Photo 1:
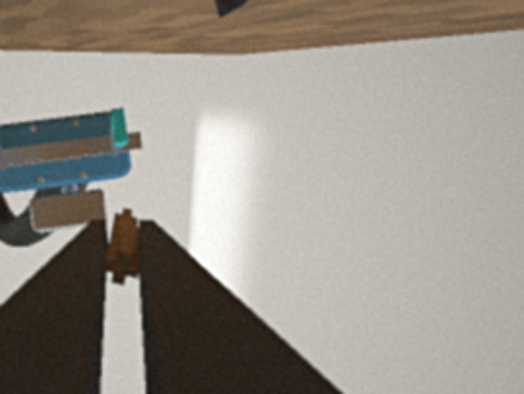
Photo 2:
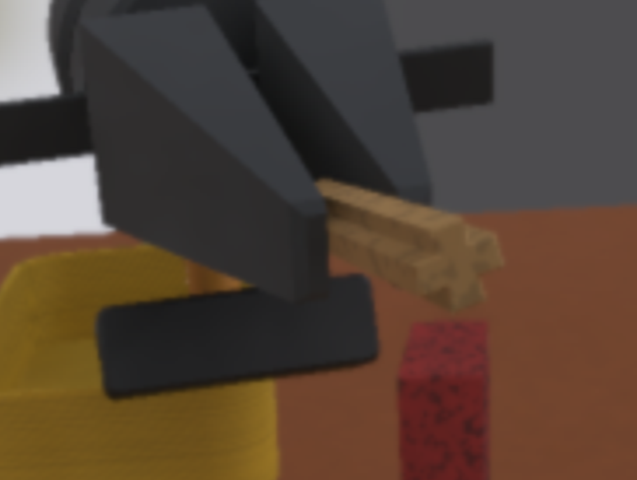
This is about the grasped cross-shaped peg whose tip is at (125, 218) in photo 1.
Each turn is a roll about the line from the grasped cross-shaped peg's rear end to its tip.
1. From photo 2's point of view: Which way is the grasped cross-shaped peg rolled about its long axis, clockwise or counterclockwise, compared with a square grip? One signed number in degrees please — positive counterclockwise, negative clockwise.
13
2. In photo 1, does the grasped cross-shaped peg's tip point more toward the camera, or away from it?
Away
